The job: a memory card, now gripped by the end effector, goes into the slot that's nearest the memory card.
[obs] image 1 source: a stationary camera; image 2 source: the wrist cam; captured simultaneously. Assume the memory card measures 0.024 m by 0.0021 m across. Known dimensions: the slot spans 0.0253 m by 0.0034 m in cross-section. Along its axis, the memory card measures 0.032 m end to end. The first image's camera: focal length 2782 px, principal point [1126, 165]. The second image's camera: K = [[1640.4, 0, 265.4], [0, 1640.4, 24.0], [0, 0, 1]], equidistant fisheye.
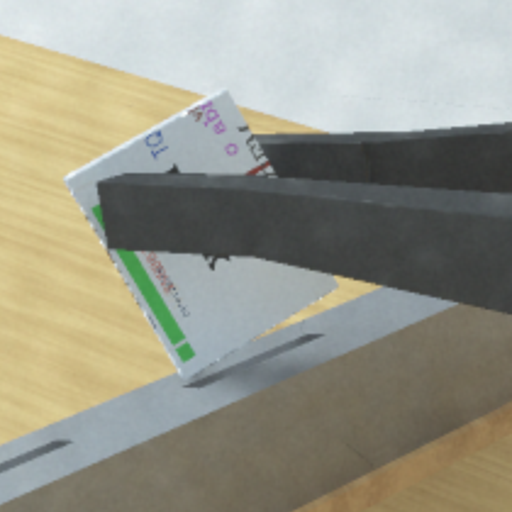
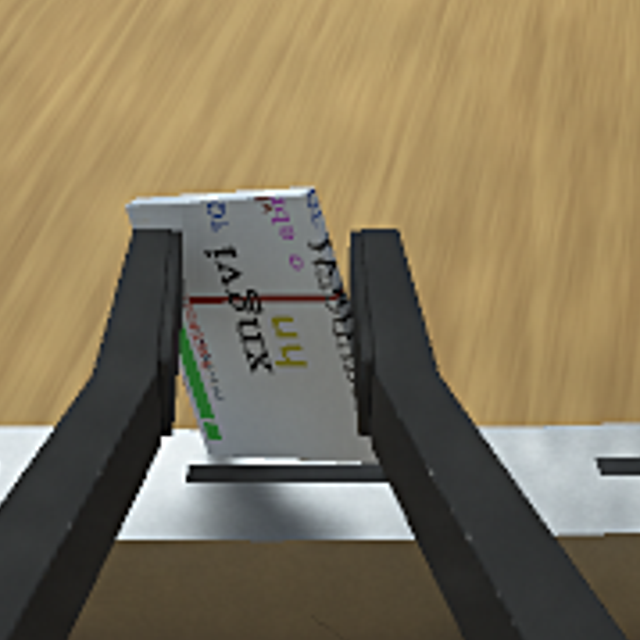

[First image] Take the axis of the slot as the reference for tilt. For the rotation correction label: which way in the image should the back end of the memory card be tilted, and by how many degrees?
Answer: Right, 19.2°
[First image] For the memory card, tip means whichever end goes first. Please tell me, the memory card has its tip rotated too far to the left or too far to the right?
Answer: Too far to the right.
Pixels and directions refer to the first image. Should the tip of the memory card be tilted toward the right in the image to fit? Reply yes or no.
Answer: no
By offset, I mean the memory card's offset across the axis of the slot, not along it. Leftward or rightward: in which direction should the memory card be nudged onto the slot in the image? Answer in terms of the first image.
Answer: Leftward
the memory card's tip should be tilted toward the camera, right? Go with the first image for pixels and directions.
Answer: yes
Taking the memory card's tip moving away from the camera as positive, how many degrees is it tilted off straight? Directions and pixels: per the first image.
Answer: 4.2°
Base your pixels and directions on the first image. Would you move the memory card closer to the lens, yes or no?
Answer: No
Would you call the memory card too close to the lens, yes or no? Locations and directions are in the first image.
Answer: Yes
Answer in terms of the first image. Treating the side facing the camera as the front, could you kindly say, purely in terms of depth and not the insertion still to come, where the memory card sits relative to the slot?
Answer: In front of it
